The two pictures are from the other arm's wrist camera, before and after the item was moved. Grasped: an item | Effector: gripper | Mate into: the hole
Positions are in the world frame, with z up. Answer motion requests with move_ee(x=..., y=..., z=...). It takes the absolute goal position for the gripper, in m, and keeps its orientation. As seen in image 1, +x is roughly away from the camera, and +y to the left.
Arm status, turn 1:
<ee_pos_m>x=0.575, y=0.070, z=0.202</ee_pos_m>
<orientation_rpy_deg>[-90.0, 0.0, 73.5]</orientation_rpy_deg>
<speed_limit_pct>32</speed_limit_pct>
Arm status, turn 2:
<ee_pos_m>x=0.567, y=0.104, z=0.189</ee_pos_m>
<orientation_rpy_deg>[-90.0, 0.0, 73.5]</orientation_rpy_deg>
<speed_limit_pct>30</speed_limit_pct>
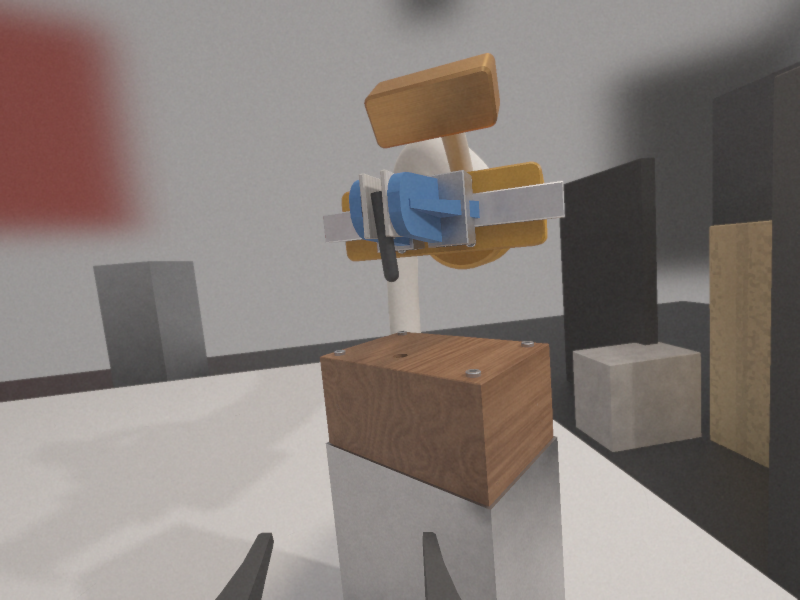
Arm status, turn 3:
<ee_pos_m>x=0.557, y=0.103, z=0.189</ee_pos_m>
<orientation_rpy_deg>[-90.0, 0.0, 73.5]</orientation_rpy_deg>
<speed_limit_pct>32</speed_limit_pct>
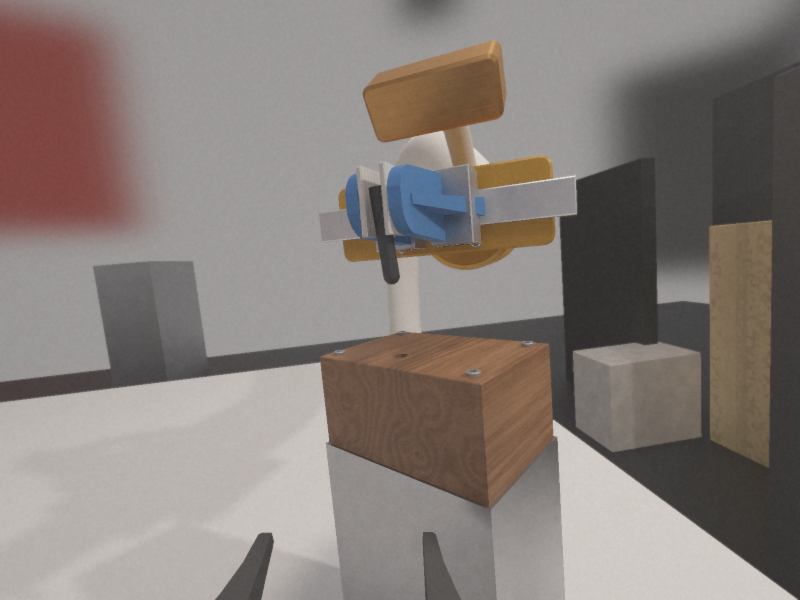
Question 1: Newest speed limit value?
32%
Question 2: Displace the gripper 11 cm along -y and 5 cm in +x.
move_ee(x=0.607, y=-0.007, z=0.189)
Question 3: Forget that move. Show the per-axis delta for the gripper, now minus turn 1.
x=-0.018, y=0.033, z=-0.013
